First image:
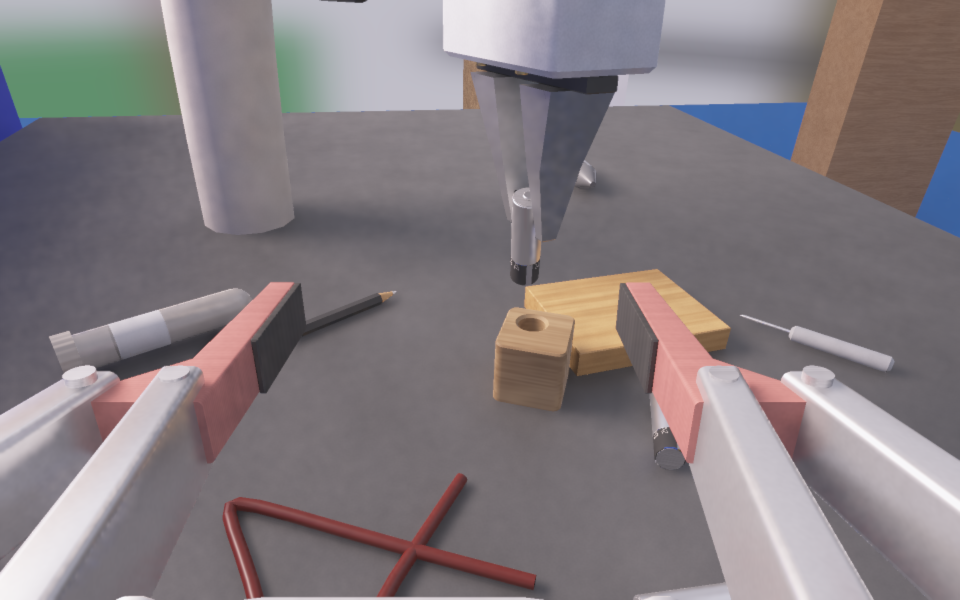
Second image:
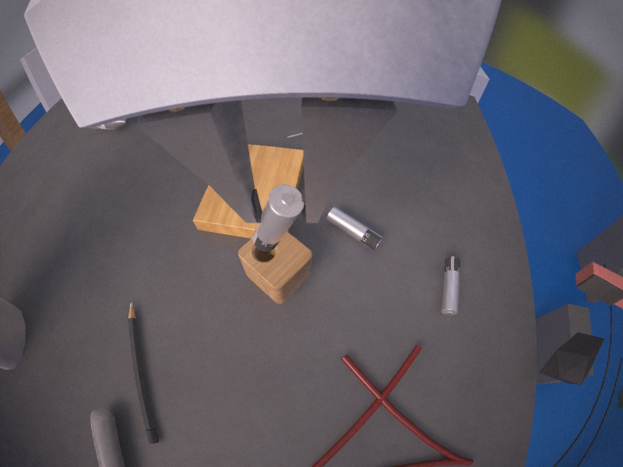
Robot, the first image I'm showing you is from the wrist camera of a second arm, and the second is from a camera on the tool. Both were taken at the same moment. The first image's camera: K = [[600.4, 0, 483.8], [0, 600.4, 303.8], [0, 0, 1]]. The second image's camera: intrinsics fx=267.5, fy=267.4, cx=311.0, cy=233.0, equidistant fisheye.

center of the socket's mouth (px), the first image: (532, 322)
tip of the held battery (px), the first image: (524, 275)
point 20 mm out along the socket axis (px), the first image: (534, 290)
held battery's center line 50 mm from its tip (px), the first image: (528, 197)
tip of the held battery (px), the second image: (265, 239)
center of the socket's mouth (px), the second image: (264, 250)
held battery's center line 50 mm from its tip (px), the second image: (286, 200)
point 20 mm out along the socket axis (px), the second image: (261, 235)
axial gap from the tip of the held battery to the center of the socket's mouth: 33 mm
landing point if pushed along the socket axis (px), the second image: (270, 263)
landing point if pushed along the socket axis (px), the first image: (520, 330)

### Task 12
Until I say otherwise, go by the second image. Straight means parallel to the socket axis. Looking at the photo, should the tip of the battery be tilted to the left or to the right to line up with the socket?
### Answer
To the right.

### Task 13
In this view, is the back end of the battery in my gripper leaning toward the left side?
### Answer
No

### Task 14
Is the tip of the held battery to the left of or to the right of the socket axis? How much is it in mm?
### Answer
right, 2 mm

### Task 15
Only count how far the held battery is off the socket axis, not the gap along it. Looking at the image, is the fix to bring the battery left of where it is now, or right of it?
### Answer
The fix is to bring it left.

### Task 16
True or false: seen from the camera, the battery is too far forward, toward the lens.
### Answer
True

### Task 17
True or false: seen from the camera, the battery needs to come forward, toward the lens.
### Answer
False

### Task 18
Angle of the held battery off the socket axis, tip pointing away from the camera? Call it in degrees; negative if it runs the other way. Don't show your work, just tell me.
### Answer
14

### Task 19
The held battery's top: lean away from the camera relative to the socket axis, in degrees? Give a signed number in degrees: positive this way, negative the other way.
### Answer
-14
